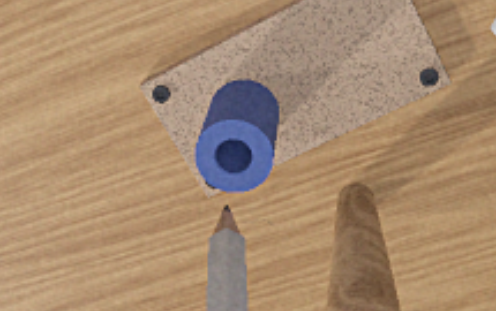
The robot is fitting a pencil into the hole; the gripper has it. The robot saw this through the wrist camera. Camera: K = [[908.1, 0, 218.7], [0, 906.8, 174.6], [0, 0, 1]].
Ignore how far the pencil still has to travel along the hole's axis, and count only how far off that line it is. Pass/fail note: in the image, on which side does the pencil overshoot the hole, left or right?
Right
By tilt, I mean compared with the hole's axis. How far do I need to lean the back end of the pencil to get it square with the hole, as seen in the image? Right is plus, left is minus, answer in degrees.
-6°
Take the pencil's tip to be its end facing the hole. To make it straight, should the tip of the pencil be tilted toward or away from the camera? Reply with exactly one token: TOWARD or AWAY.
TOWARD
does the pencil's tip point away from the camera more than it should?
yes
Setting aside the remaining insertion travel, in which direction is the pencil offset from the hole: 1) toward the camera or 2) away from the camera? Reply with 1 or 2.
2
